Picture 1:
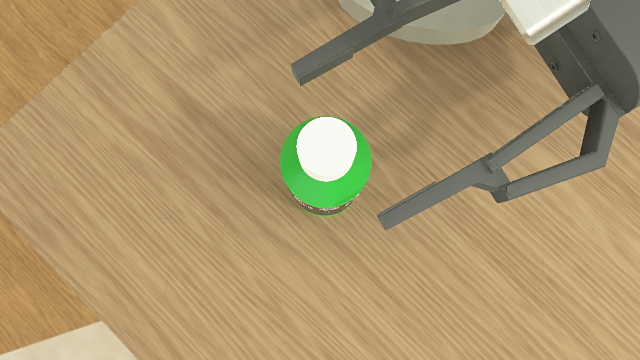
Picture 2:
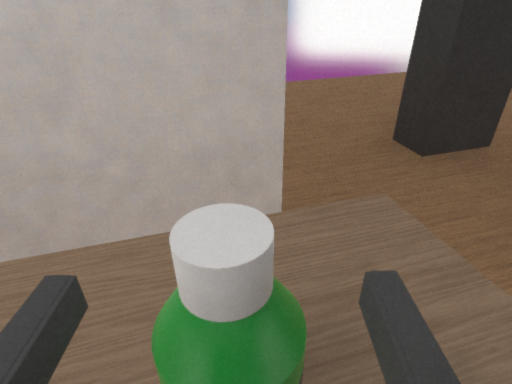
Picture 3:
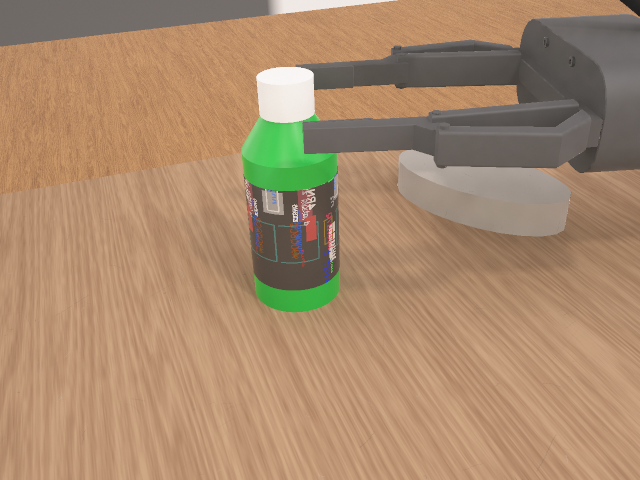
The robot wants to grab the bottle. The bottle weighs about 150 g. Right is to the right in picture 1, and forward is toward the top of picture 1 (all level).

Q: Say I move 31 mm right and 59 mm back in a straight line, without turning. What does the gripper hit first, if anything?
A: The bottle
